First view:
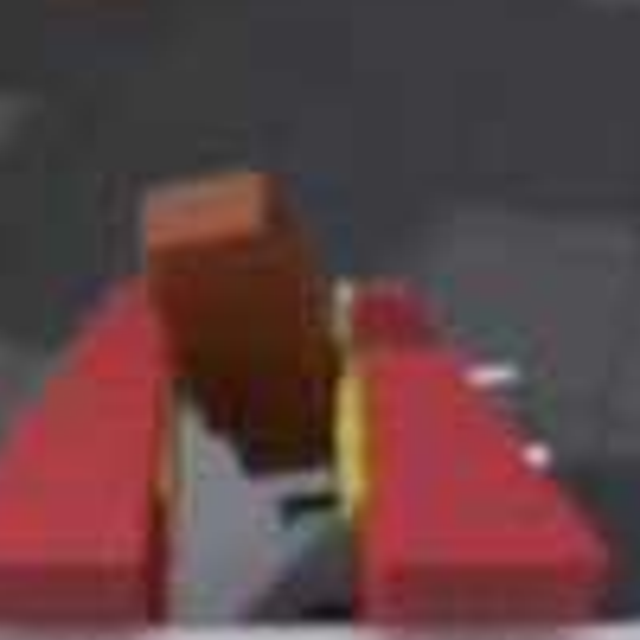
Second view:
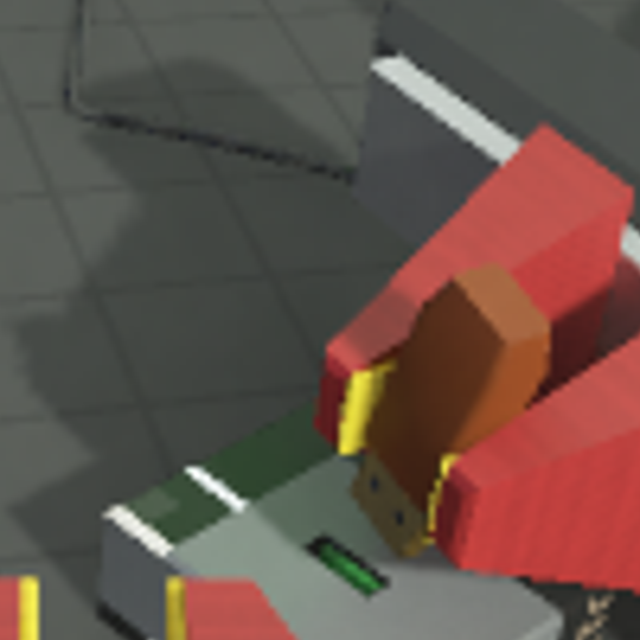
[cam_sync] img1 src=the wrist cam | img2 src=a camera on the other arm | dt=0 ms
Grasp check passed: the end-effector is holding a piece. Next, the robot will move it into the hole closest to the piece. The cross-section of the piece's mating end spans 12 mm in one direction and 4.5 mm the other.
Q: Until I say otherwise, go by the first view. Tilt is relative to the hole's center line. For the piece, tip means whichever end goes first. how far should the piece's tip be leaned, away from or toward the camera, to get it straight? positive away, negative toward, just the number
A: -3.6°
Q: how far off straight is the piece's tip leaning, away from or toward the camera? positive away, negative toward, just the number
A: +3.6°
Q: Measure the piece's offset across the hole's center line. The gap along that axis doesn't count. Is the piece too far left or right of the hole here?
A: left
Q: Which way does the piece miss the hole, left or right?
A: left
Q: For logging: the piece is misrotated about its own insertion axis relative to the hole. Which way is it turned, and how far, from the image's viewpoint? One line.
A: clockwise 9.8 degrees
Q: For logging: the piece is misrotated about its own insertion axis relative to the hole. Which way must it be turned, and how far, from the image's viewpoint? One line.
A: counterclockwise 9.8 degrees
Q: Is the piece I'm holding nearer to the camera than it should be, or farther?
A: It's nearer than it should be.
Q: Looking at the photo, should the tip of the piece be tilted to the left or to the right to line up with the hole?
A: To the left.
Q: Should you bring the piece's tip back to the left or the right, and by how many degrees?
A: The left, 13.1°
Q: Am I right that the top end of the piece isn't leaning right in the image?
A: Yes
